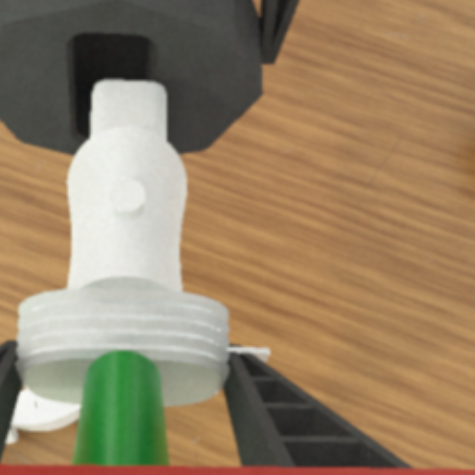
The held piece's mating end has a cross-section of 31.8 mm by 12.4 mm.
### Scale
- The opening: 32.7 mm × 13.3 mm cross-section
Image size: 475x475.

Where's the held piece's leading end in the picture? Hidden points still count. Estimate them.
[129, 126]
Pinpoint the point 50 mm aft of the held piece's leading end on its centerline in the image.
[122, 395]
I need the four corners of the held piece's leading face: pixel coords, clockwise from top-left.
[94, 79], [165, 82], [158, 166], [98, 164]
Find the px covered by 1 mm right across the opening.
5.6
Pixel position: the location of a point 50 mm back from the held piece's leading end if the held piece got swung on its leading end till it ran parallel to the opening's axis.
[123, 391]
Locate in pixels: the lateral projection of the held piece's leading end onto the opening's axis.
[111, 112]
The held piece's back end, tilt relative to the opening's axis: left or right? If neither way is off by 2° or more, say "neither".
neither
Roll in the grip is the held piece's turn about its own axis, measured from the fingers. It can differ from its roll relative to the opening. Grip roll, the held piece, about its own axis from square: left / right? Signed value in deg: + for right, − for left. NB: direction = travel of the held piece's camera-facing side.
0
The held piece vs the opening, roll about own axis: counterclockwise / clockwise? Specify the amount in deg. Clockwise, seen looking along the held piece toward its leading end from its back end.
counterclockwise, 1°
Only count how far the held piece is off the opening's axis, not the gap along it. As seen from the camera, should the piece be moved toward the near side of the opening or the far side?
near
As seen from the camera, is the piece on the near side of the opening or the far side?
far
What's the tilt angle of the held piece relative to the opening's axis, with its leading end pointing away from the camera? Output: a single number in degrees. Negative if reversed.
-3
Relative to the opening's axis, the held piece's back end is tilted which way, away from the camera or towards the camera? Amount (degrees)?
away, 3°
